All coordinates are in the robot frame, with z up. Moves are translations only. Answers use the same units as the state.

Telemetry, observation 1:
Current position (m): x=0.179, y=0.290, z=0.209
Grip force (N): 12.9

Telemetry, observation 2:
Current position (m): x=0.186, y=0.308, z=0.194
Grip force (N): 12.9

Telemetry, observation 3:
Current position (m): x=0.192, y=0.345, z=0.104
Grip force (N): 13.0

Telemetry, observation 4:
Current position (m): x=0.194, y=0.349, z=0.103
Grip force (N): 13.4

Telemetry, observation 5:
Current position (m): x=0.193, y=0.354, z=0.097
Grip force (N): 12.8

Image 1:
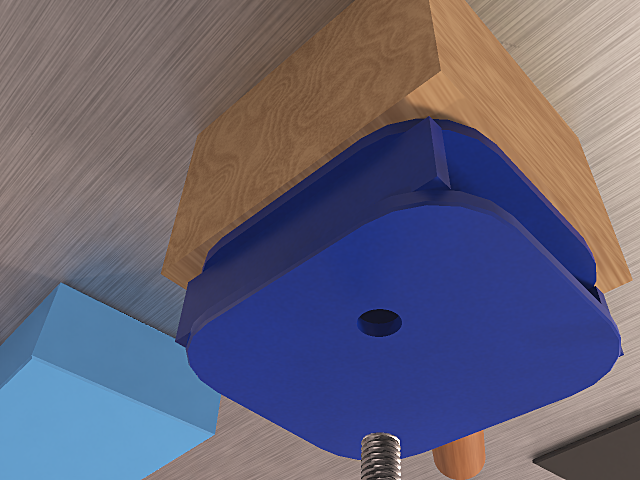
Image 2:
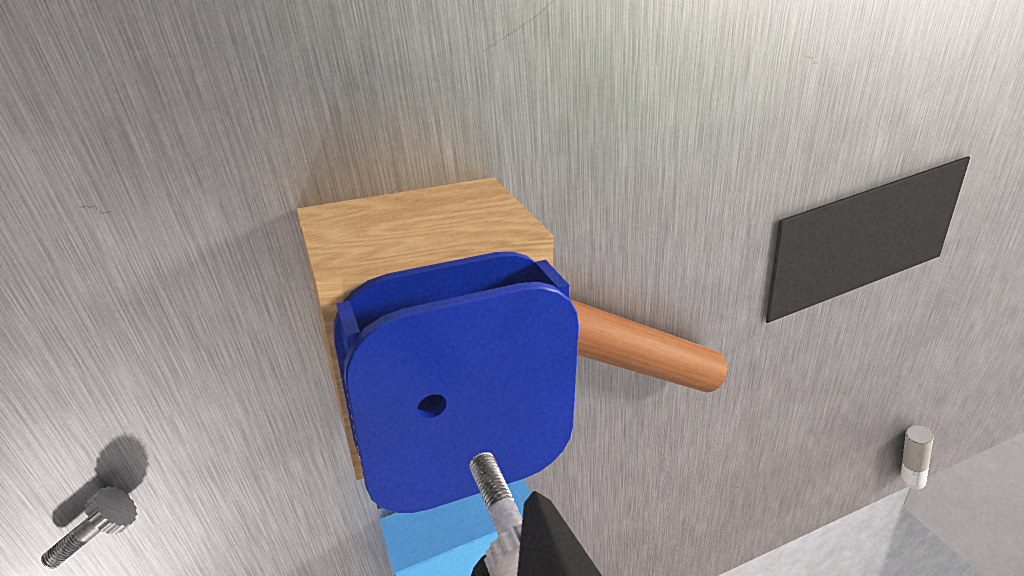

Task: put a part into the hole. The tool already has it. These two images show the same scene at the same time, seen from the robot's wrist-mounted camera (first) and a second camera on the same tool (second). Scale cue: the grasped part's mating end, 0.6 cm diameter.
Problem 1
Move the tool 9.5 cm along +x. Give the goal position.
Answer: x=0.288, y=0.354, z=0.097

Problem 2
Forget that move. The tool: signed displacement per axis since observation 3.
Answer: x=0.001, y=0.009, z=-0.007
